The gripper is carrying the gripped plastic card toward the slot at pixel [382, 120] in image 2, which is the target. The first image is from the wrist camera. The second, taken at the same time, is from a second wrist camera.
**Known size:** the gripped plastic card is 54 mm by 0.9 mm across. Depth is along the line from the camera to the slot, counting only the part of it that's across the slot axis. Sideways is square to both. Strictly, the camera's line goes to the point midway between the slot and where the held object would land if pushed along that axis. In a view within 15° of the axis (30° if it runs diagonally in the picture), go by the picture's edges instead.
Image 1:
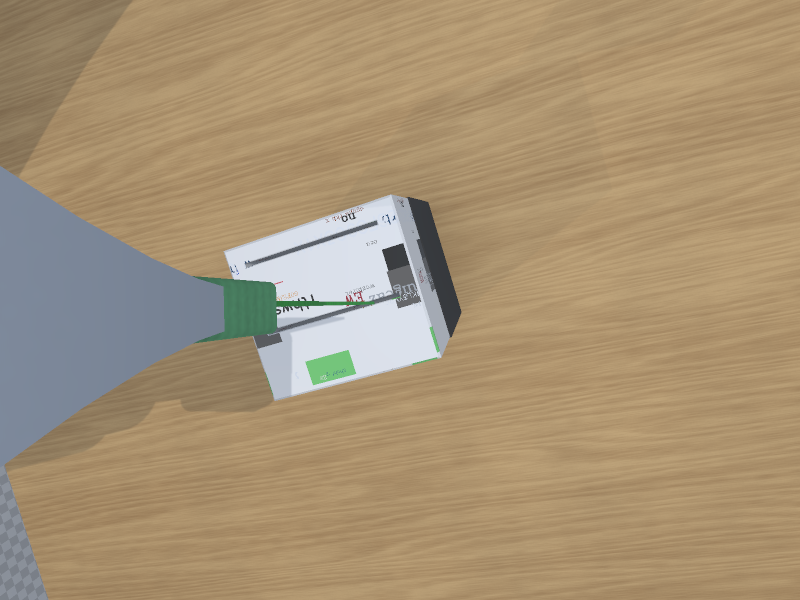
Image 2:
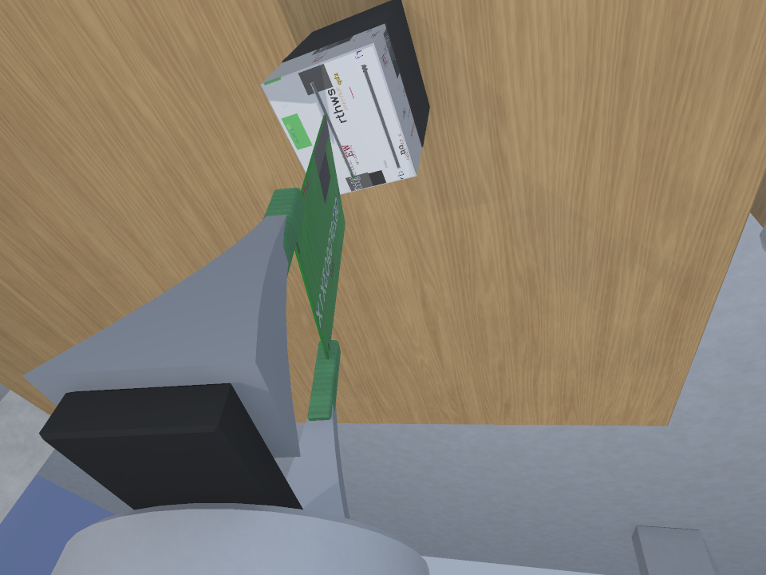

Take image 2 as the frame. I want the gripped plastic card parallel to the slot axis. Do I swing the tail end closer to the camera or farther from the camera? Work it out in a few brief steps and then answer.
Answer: If it were straight, the gripped plastic card would be seen about 33° from end-on
It's seen about 27° from end-on
Its tail end leans 33 - 27 = 6° closer to the camera, so its tip points farther from the camera
Final answer: farther
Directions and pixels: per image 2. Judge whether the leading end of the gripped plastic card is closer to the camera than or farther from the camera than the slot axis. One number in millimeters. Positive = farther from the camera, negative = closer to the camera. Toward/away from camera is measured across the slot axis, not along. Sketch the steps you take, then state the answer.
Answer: Image 2: tip at [335, 174], slot at [382, 120]
Image 1: tip at [287, 305], slot at [309, 244]
Let g be the gap along the axis, d the offset away from image 2's camera, and s the offset to the right in image 2
s ≈ -11.1 mm
In image 2 it looks 29.1 mm out along the axis: 0.41 g + 0.91 d + 0.05 s = 29.1
In image 1 it looks 8.9 mm out along the axis: 0.35 g - 0.79 d - 0.5 s = 8.9
Solving: g = 41.2 mm, d = 14.0 mm
Final answer: 14.0
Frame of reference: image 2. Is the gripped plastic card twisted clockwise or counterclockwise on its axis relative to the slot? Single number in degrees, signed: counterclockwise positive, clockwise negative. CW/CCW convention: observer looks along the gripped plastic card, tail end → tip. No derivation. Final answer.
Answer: -14
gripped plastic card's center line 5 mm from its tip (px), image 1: [280, 305]
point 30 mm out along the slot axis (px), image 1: [275, 249]
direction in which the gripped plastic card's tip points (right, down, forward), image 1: [0.23, 0.00, 0.97]
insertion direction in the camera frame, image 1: [0.18, -0.15, 0.97]
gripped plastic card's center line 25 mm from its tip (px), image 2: [330, 202]
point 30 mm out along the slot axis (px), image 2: [372, 147]
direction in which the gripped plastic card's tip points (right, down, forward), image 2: [0.00, -0.67, 0.74]
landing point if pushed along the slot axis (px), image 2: [353, 135]
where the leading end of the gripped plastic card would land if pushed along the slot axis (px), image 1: [330, 287]
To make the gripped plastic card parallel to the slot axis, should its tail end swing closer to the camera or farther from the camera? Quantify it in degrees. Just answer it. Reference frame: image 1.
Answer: 0 degrees
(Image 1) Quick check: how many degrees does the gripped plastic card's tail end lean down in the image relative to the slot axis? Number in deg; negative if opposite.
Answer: -9
